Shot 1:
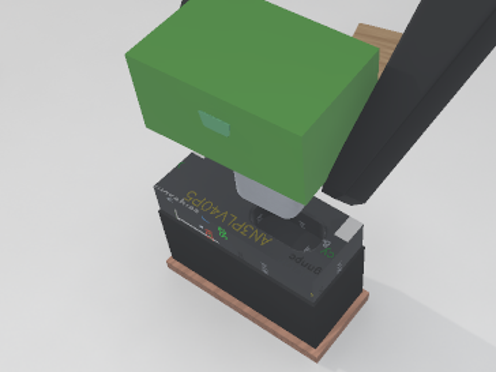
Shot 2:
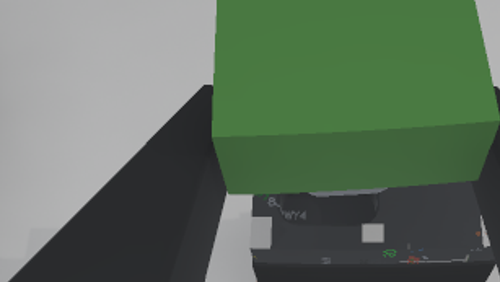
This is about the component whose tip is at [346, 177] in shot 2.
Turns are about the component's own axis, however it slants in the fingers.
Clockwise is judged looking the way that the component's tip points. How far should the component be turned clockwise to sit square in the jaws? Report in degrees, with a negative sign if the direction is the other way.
4
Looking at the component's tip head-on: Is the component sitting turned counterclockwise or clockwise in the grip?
Clockwise
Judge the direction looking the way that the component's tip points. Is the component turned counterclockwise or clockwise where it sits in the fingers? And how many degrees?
4° counterclockwise
